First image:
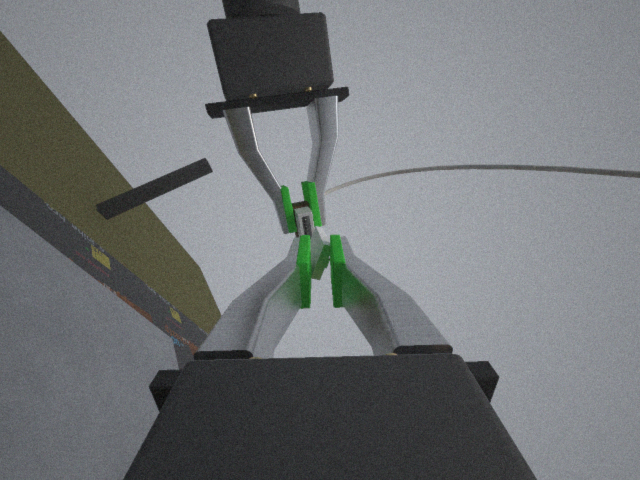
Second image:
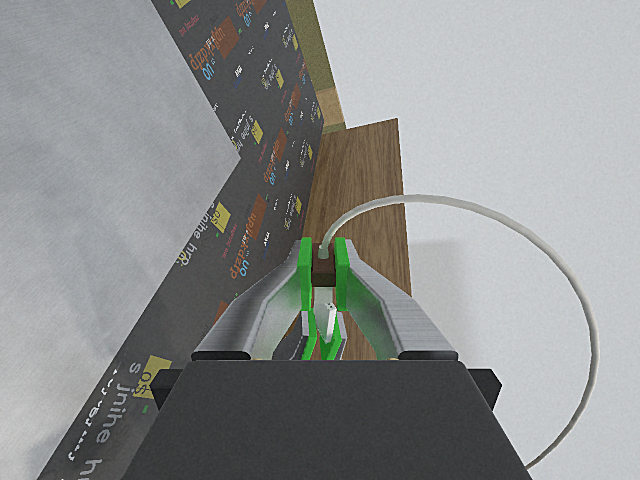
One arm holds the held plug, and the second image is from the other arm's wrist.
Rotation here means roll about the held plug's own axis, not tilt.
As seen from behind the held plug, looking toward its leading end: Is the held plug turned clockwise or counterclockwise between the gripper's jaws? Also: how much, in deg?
clockwise, 21.3 degrees
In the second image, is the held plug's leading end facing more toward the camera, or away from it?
toward
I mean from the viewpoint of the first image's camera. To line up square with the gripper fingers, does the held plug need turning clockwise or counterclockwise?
counterclockwise
